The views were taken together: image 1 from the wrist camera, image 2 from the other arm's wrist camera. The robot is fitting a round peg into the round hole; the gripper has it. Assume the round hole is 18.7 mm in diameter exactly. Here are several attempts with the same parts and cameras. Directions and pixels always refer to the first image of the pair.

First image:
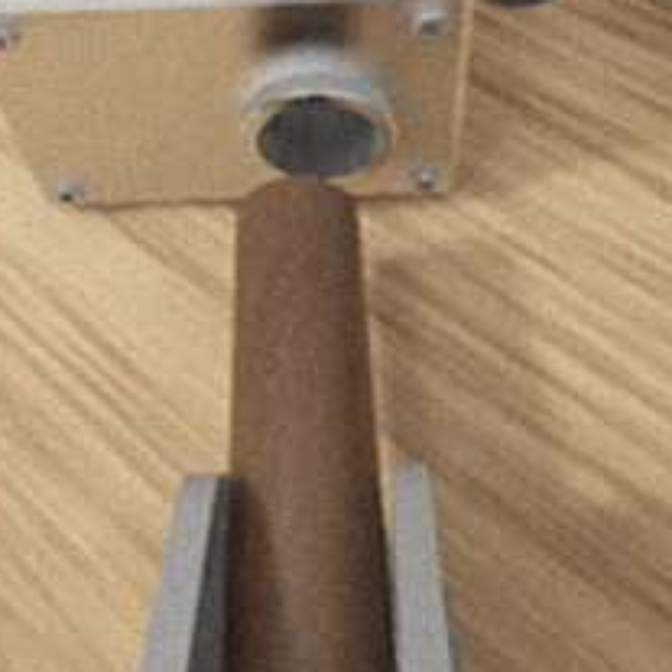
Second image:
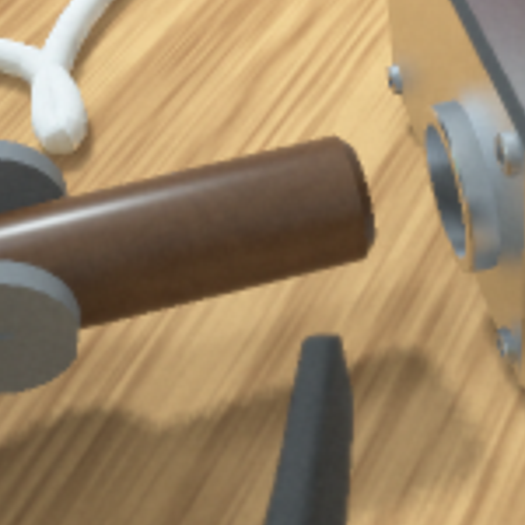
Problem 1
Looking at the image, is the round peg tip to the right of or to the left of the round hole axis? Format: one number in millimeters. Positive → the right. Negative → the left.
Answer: -3
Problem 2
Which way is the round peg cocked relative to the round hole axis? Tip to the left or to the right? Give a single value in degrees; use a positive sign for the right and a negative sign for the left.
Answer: -2
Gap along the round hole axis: 11 mm

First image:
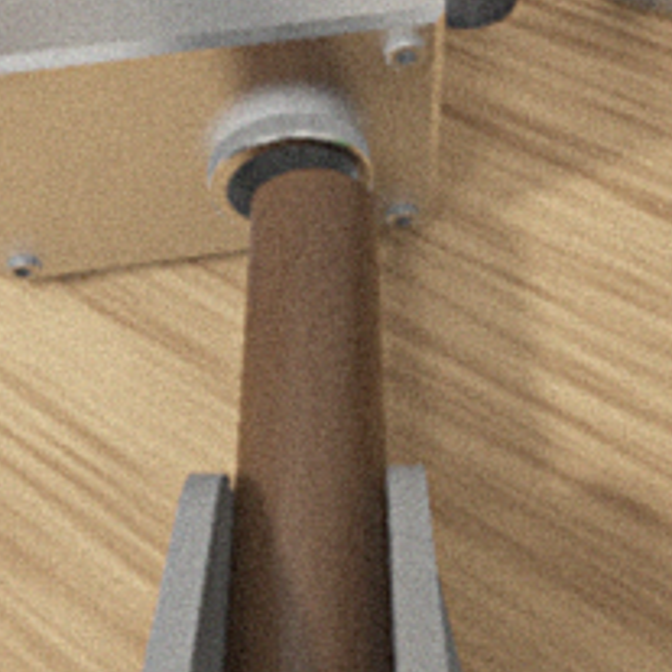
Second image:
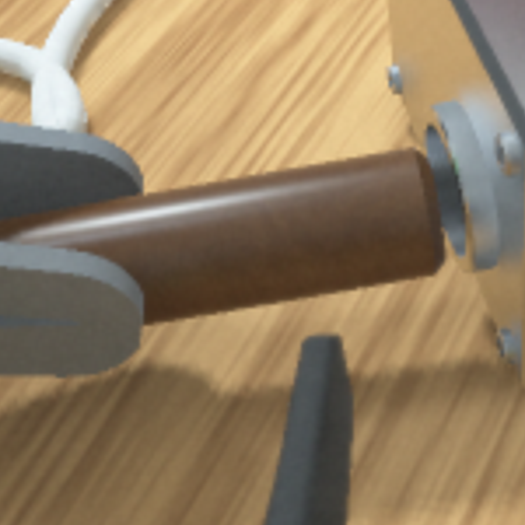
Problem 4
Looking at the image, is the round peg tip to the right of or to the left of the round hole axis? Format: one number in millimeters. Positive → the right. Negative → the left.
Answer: 3
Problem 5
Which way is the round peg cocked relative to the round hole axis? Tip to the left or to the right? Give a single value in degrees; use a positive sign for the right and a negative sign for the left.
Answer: 7
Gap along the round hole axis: 2 mm

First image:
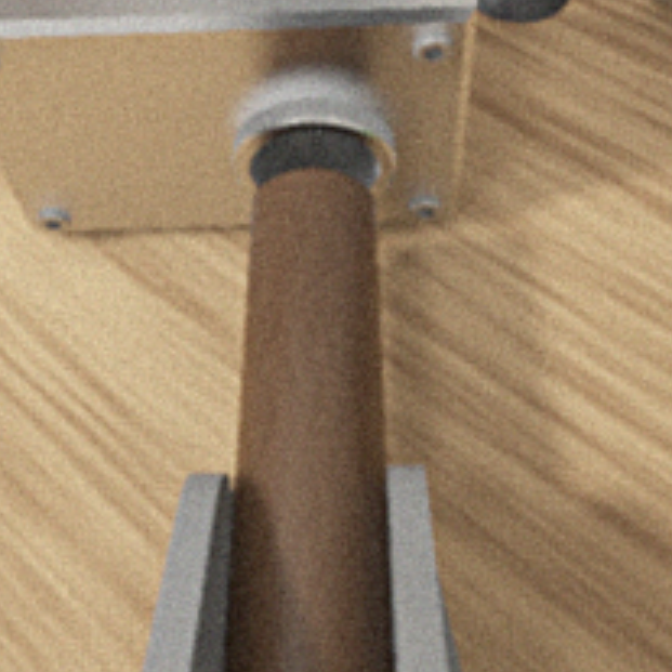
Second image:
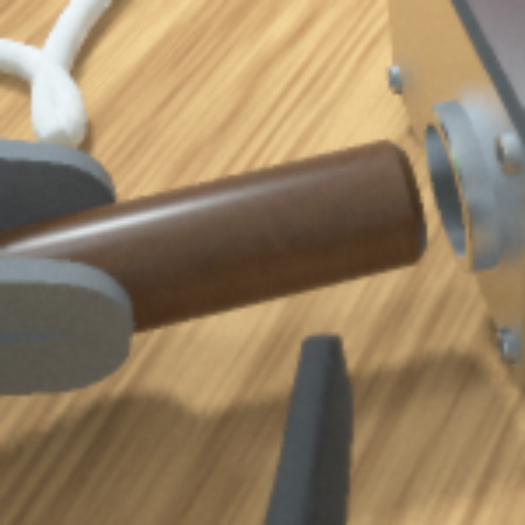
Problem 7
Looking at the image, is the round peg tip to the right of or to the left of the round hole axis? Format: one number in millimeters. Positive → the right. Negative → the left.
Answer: 0
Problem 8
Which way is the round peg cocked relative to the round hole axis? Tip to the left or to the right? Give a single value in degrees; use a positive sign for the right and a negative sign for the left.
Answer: 0
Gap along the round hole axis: 4 mm
